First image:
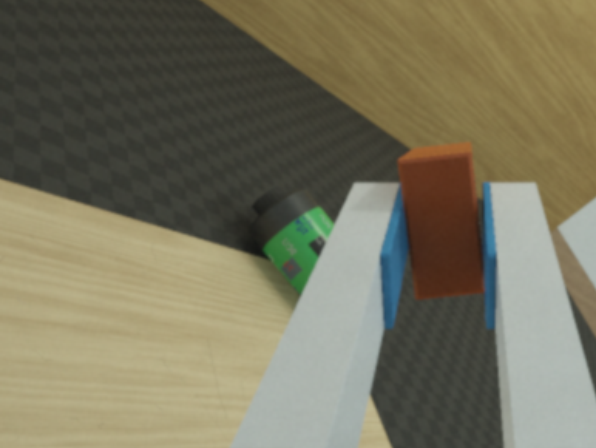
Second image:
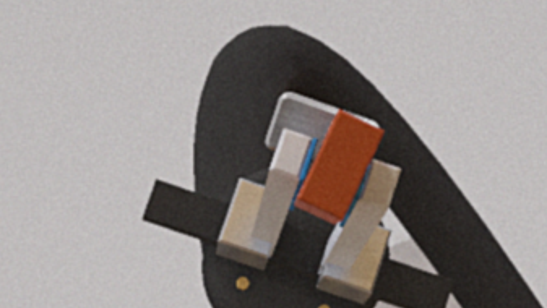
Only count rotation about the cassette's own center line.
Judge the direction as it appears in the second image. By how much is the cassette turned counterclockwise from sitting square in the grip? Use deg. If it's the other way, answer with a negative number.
-6
